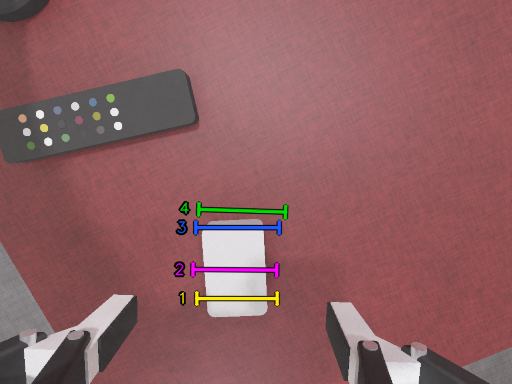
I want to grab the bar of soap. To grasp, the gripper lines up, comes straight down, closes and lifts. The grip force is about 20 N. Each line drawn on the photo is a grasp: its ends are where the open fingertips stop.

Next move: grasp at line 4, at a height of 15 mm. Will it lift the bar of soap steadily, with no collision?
No.

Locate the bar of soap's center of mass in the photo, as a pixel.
(236, 267)
